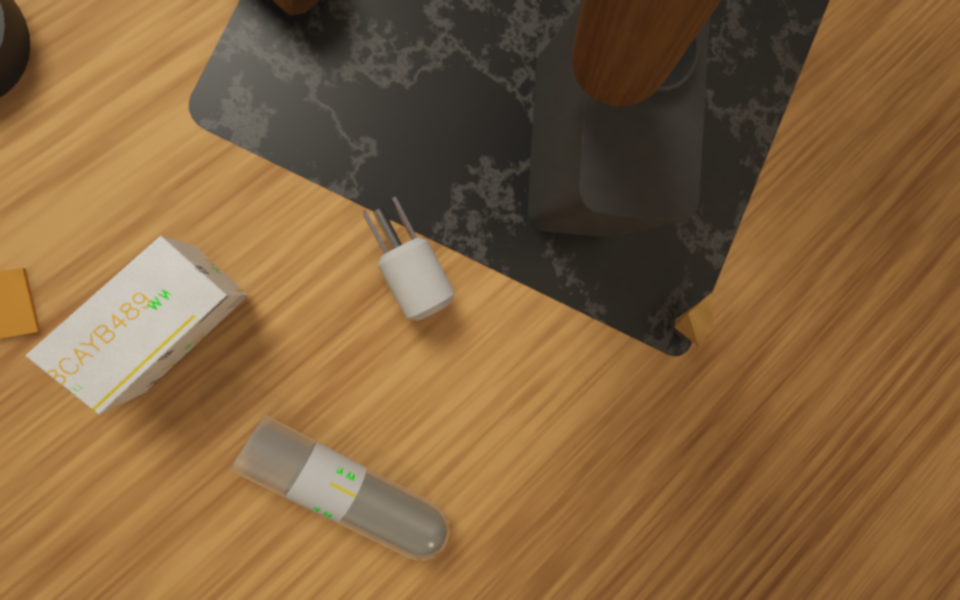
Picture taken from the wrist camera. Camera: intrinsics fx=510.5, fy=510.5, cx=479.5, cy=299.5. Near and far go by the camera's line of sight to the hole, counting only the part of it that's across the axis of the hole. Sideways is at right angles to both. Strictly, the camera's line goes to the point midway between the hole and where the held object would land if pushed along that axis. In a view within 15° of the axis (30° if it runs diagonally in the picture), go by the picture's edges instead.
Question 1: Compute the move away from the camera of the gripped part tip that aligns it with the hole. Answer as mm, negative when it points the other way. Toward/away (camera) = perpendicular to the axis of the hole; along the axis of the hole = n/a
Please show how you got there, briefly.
Tip at x=620, y=59, hole at x=657, y=41
Gap along the axis ≈ 14.2 mm
Pushed straight in, it lands at x=599, y=77
Its miss has a component of 68.3 px closer to the camera
Scale that way ≈ 2.54 px/mm
Offset = 68.3 / 2.54 = 26.9 mm
Answer: 26.9

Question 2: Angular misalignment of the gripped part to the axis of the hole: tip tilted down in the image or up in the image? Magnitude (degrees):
Down, 11 degrees

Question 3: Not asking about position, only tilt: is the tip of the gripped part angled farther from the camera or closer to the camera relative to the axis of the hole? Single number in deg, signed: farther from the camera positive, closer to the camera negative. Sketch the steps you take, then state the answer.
Tip at x=620, y=59
30 mm back along its center line: x=642, y=9
If it were straight, that would be at x=678, y=8
The difference has a component of 25.9 px closer to the camera
At about 3.34 px/mm, that's 25.9 / 3.34 = 7.8 mm
Its back end leans asin(7.8 / 30) = 15° that way, so its tip points farther from the camera
Answer: 15

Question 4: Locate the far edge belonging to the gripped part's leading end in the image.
x=652, y=28

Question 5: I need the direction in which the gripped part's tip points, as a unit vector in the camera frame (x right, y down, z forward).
[0.09, -0.04, 1.00]
